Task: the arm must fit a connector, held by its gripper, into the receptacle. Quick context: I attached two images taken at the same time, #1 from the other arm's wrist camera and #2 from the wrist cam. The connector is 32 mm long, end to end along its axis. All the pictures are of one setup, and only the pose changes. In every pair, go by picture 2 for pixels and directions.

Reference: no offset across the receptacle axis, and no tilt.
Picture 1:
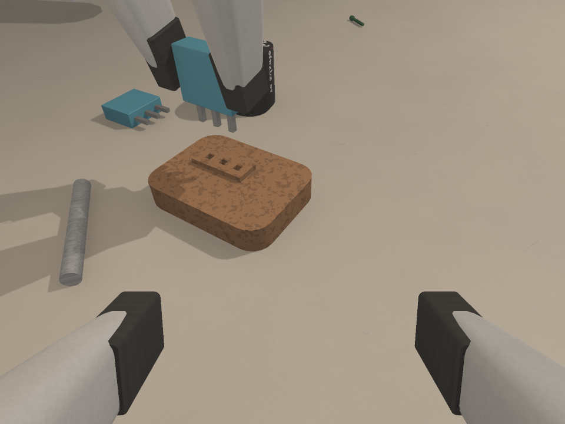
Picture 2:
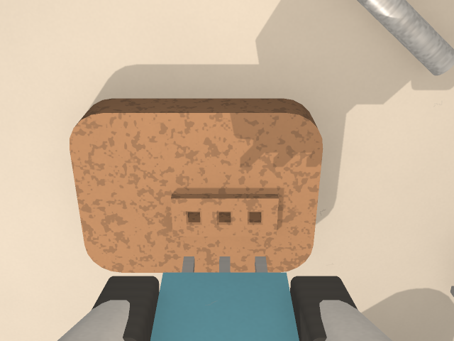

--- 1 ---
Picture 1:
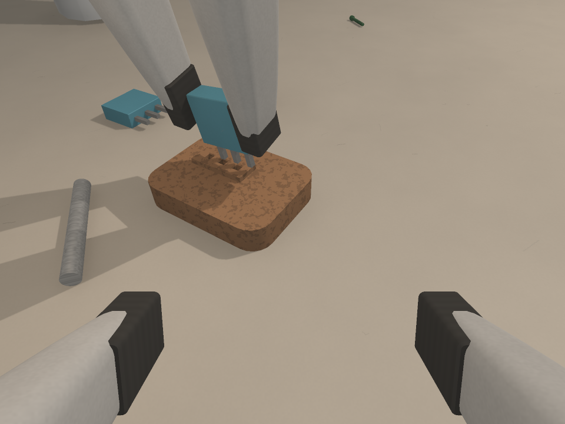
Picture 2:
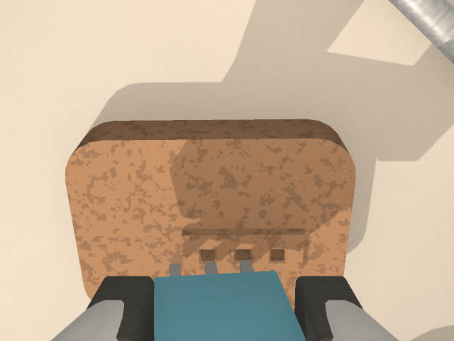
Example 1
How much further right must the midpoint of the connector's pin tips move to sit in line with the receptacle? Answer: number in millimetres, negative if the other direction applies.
+7.5

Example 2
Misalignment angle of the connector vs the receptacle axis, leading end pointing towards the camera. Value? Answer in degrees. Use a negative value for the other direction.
-5

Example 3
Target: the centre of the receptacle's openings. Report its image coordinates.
(242, 256)

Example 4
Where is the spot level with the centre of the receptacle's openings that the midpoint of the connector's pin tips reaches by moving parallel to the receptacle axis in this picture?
(210, 261)

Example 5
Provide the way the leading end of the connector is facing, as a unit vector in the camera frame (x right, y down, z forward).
[-0.14, -0.35, 0.92]
